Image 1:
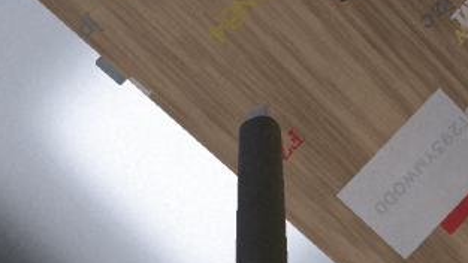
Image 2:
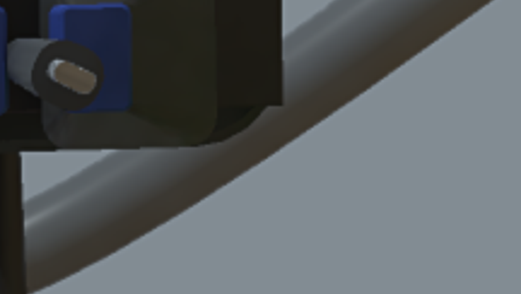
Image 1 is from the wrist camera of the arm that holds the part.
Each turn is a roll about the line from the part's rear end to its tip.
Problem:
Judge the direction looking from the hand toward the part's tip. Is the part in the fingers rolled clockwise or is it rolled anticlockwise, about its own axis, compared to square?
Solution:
anticlockwise
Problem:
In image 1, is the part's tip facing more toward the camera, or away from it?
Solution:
away
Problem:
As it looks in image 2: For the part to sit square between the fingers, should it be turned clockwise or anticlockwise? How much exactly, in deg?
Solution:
26 degrees anticlockwise
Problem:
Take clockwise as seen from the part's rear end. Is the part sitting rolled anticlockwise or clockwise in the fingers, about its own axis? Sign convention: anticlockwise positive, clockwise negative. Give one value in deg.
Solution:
26
